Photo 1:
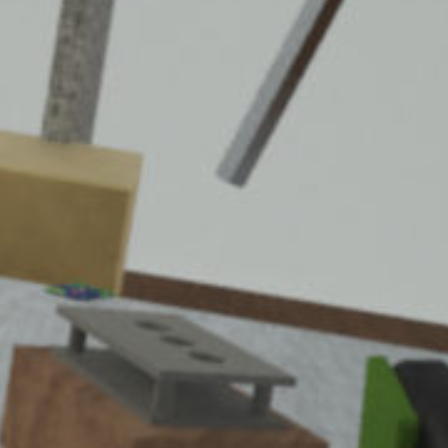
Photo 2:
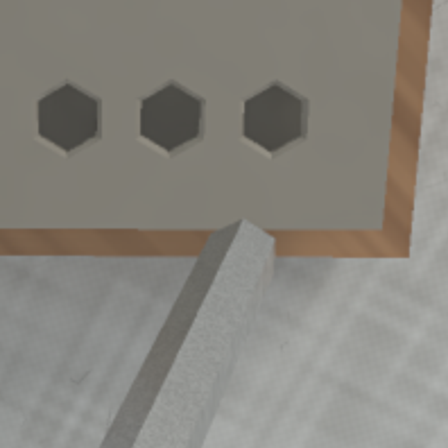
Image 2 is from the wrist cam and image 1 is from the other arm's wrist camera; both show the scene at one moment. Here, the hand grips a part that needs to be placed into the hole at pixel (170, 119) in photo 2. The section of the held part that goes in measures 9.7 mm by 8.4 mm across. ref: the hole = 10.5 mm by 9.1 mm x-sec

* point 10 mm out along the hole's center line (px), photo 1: (185, 304)
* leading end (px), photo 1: (229, 179)

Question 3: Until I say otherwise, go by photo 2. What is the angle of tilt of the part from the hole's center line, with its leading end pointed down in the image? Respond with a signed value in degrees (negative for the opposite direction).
-10

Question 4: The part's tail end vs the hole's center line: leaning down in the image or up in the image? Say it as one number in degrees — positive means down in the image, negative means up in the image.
10
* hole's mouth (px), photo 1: (179, 340)
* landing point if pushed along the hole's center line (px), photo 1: (200, 336)
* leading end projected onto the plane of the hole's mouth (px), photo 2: (215, 186)

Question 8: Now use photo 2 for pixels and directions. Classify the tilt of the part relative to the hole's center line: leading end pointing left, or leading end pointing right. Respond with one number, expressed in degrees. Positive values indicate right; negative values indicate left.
16

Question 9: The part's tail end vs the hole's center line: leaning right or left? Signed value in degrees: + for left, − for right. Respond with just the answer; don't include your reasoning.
16
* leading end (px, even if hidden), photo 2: (243, 251)

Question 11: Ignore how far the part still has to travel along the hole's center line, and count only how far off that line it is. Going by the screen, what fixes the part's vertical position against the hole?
Bring it higher

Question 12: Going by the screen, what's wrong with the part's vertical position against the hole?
It's low
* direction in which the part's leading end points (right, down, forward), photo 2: [0.28, -0.53, 0.80]
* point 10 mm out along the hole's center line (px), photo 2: (174, 129)
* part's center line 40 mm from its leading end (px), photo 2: (174, 398)
